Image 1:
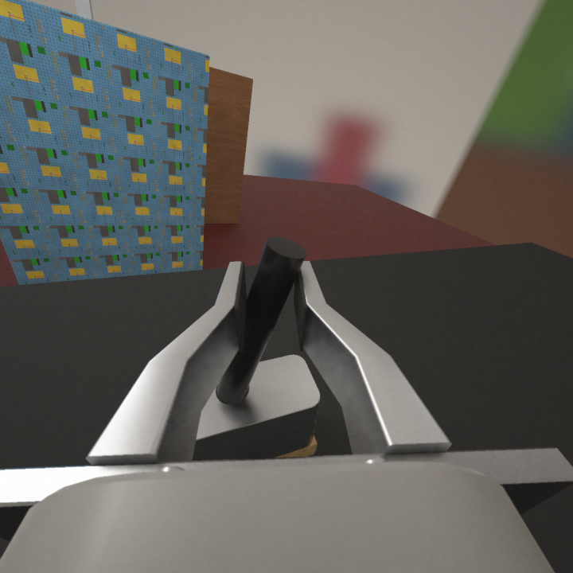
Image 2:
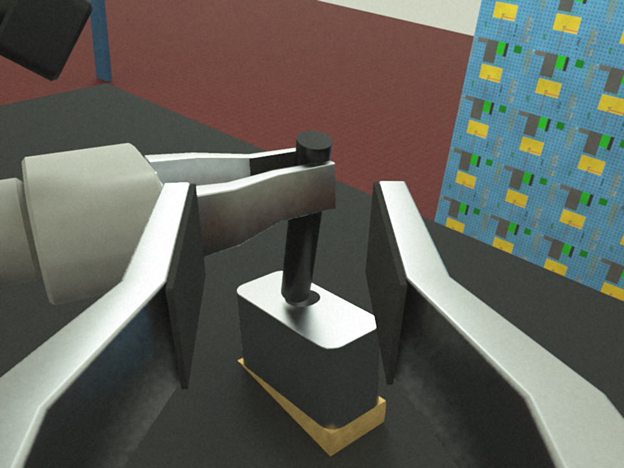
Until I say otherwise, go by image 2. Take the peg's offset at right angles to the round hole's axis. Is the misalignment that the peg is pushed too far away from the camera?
No

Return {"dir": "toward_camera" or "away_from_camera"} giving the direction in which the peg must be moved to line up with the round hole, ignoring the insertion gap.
{"dir": "away_from_camera"}

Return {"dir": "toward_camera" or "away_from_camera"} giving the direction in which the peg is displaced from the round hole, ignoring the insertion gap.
{"dir": "toward_camera"}

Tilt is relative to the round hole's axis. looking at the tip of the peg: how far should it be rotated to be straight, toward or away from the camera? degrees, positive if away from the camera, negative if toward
-16.4°

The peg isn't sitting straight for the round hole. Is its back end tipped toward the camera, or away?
Toward

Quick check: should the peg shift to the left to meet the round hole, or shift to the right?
It should shift to the right.

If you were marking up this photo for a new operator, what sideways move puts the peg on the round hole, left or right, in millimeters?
Right, 4 mm

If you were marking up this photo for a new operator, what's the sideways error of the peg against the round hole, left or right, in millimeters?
Left, 4 mm

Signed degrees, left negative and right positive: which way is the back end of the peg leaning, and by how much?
+7.3°

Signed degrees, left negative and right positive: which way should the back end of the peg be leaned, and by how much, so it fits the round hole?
-7.3°
